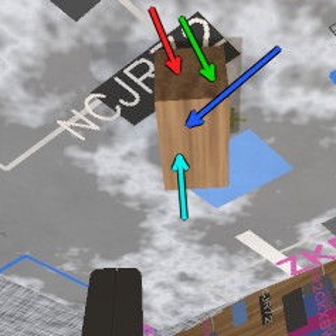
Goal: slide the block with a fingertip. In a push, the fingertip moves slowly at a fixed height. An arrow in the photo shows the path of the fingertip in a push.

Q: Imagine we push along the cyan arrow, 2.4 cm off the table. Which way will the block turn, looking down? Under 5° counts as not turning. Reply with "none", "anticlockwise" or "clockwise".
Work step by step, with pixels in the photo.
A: The push goes from [184, 217] to [179, 157].
In the photo, it goes mostly up.
The center of mass is at [192, 121]. Projected to the push's height, it's at [193, 132].
The push's line passes left of the center of mass.
Pushing up, left of the center of mass, turns it clockwise.
Answer: clockwise
